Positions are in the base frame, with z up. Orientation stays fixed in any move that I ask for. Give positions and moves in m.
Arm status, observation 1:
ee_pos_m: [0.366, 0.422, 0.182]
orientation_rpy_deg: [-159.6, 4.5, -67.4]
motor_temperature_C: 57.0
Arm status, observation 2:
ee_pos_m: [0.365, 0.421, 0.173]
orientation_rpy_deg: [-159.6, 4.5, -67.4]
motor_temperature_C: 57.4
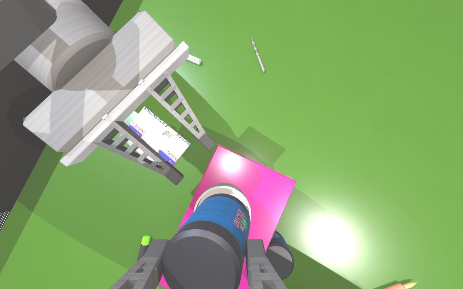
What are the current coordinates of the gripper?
[0.365, 0.421, 0.173]

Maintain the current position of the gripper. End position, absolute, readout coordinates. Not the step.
[0.365, 0.421, 0.173]

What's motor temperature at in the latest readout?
57.4 C

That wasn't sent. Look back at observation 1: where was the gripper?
[0.366, 0.422, 0.182]
